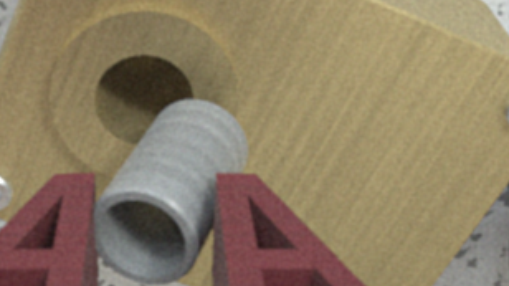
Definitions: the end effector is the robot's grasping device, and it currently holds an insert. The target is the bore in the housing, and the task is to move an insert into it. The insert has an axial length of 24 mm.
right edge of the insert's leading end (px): (247, 152)
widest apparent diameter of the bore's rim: 100 px
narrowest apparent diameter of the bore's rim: 90 px
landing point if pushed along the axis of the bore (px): (197, 122)
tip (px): (198, 145)
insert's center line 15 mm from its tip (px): (165, 201)
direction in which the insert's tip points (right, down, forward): [0.32, -0.55, 0.77]
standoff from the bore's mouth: 6.8 mm
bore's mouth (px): (143, 101)
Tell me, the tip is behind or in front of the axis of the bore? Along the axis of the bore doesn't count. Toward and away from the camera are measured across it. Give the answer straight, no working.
behind
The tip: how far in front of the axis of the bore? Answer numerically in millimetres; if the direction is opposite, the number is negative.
-3.6
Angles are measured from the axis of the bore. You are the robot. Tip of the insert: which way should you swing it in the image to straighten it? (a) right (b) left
b
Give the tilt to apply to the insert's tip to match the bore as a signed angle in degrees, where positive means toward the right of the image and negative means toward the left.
-18°
